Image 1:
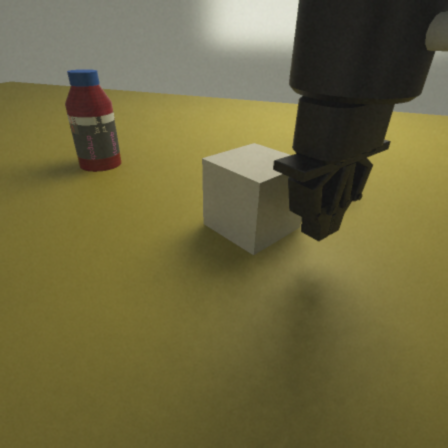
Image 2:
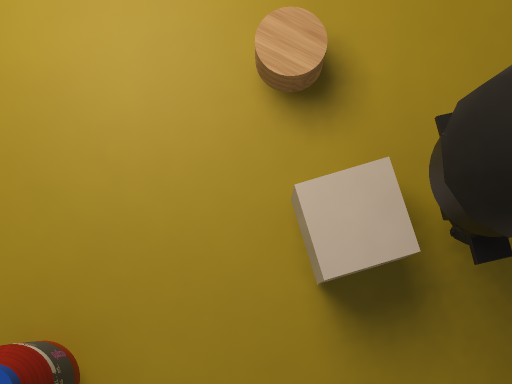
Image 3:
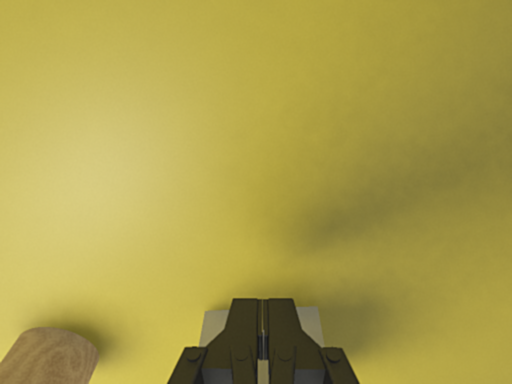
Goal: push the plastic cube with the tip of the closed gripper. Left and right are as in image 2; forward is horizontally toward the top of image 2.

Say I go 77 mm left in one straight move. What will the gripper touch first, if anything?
The plastic cube
